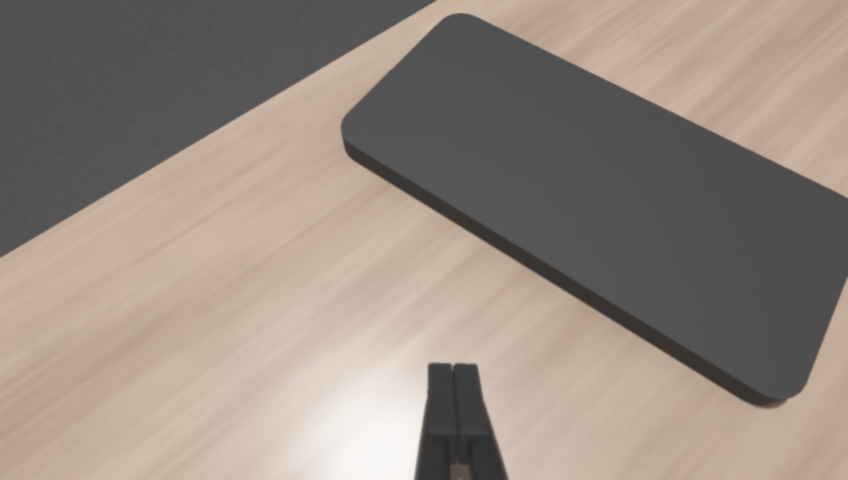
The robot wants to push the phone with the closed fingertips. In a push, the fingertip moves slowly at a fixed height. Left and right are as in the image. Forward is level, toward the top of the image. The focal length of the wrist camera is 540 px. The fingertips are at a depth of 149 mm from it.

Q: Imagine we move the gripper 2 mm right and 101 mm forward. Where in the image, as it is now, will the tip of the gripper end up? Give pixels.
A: (452, 95)

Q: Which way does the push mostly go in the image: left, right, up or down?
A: up

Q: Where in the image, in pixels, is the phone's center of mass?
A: (586, 177)

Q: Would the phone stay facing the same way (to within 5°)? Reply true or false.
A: false
